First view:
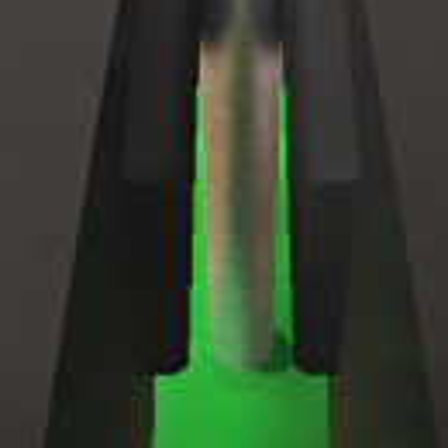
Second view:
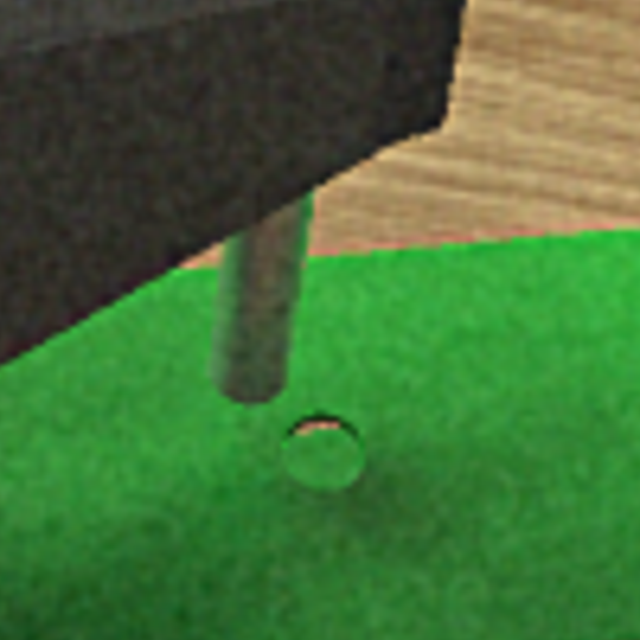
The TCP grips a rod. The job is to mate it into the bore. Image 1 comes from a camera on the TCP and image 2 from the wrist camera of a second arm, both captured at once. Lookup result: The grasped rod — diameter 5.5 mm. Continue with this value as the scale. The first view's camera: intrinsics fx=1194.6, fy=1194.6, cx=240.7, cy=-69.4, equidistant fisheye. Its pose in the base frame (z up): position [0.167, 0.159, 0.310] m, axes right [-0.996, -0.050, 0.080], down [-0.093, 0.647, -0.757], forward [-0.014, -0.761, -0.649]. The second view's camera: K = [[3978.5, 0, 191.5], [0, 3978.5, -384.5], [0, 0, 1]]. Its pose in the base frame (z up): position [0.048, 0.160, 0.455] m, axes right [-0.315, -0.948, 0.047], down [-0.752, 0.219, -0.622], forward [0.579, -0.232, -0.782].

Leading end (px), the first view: (241, 344)
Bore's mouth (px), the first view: (268, 348)
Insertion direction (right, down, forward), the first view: [-0.08, 0.76, 0.65]
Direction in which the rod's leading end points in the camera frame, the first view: [0.00, 0.79, 0.62]
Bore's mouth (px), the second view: (323, 452)
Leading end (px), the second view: (249, 370)
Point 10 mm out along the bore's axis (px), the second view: (335, 382)
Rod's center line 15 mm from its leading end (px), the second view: (265, 240)
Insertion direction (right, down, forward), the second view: [-0.05, 0.62, 0.78]
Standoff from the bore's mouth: 8.8 mm
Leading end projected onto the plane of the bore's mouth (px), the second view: (241, 430)
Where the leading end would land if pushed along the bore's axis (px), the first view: (233, 389)
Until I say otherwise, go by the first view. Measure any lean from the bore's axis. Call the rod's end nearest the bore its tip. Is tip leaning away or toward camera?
toward
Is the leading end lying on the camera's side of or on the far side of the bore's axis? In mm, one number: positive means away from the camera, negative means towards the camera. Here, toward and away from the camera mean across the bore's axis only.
-5.2
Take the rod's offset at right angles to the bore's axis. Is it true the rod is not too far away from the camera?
Yes
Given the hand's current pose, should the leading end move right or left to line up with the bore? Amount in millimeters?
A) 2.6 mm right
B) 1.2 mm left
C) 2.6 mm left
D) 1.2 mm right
A
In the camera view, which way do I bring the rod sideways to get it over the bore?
To the right
